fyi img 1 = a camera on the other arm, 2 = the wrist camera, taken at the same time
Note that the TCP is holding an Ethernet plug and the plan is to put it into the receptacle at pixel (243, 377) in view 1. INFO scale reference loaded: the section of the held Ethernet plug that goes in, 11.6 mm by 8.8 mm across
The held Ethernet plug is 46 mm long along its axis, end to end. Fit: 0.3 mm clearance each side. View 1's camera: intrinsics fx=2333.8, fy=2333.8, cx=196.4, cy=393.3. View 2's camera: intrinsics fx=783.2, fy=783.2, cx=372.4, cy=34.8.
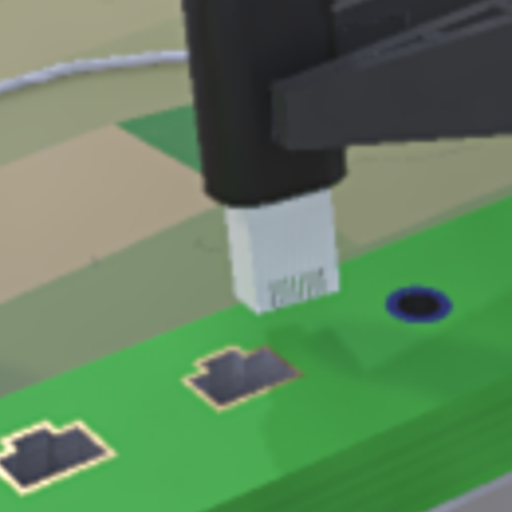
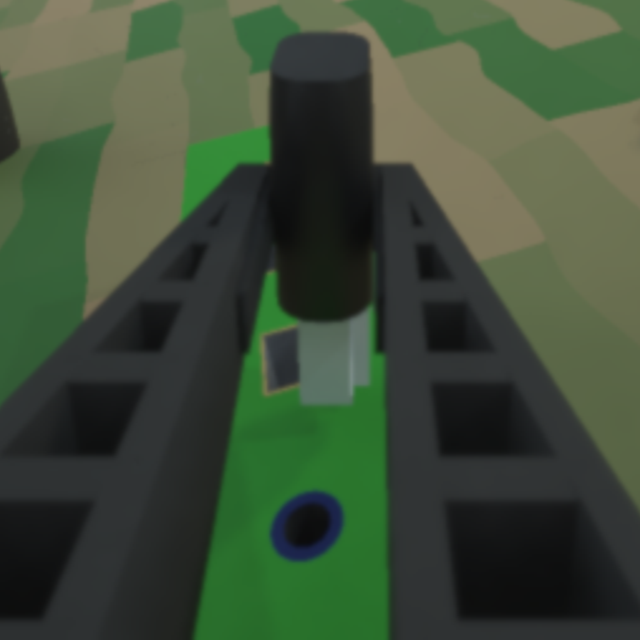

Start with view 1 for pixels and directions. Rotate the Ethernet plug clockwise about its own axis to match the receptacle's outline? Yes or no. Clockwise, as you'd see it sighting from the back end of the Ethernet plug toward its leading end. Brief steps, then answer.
Across its leading end, its midline runs from (246, 306) to (328, 283)
Matched to the receptacle, that would run from (250, 309) to (323, 280)
So it's rolled about 10° clockwise
Answer: no

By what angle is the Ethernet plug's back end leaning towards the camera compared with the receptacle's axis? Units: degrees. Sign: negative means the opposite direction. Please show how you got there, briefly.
Leading end at (287, 294)
30 mm back along its center line: (264, 71)
If it were straight, that would be at (291, 85)
The difference has a component of 18.6 px farther from the camera
At about 3.9 px/mm, that's 18.6 / 3.9 = 4.8 mm
Its back end leans asin(4.8 / 30) = 9° that way, so its leading end points closer to the camera
Answer: -9

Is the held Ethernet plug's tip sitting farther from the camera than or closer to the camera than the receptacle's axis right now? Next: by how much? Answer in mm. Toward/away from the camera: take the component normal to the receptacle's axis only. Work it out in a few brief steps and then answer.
View 1: leading end at (287, 294), receptacle at (243, 377)
View 2: leading end at (328, 373), receptacle at (288, 356)
Let g be the gap along the axis, d the offset away from view 1's camera, and s the offset to the right in view 1
s ≈ 5.5 mm
In view 1 it looks 10.6 mm out along the axis: 0.82 g + 0.58 d - 0.01 s = 10.6
In view 2 it looks -3.8 mm out along the axis: 0.77 g - 0.44 d - 0.47 s = -3.8
Solving: g = 4.9 mm, d = 11.4 mm
Answer: 11.4 mm farther

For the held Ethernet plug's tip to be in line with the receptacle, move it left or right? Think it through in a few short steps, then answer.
Leading end at (287, 294), receptacle at (243, 377)
Gap along the axis ≈ 5.0 mm
Pushed straight in, it lands at (287, 327)
Its miss has a component of 43.4 px right
Scale that way ≈ 7.88 px/mm
Offset = 43.4 / 7.88 = 5.5 mm
Answer: left

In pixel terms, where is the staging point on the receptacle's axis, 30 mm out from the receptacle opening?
(244, 168)

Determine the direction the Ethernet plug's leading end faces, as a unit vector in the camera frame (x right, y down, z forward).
[0.11, 0.89, 0.44]

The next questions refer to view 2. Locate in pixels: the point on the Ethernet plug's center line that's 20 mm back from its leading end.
(326, 246)

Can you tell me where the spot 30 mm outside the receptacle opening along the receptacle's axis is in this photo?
(239, 185)

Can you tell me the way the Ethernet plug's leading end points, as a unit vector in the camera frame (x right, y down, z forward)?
[0.00, 0.95, 0.32]

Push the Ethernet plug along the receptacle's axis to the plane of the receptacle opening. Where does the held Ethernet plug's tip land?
(336, 401)

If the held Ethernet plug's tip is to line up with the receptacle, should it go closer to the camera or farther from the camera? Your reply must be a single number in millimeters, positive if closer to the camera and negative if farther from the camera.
-11.7

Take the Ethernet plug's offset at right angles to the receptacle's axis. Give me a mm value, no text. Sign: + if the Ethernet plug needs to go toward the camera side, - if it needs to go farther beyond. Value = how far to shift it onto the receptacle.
-11.7
